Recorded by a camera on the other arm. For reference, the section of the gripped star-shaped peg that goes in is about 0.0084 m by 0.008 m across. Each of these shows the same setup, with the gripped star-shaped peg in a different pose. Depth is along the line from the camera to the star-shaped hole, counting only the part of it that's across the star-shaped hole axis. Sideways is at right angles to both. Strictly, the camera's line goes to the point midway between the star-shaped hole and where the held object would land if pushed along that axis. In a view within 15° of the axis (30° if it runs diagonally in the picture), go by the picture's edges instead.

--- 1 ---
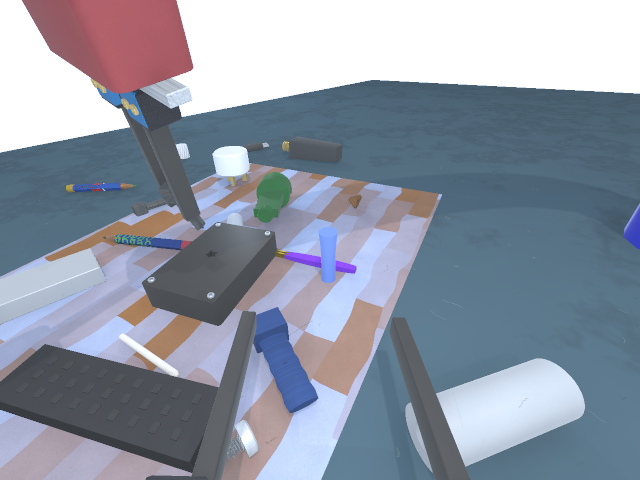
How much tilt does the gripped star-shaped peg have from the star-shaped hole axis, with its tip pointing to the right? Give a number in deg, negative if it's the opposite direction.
19
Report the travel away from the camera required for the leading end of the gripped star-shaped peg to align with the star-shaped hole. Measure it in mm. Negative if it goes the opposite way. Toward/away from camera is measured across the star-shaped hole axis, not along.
-3.8
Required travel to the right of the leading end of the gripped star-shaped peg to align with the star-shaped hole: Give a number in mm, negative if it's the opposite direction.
2.1

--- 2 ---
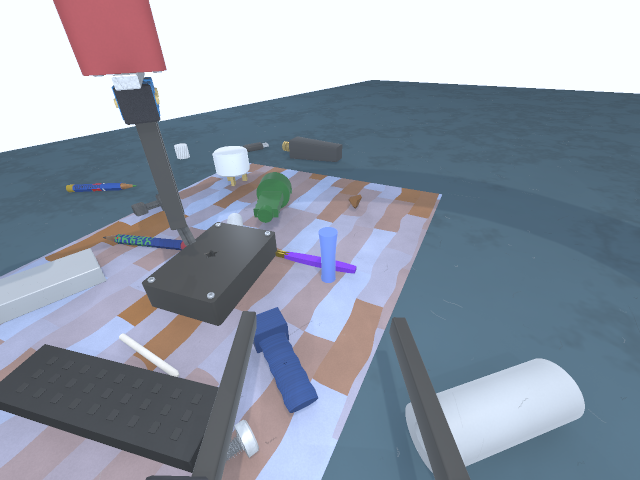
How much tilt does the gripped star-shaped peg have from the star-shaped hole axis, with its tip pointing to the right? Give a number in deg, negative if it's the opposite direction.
11
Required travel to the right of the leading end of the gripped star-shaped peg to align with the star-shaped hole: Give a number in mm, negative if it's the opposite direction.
12.2
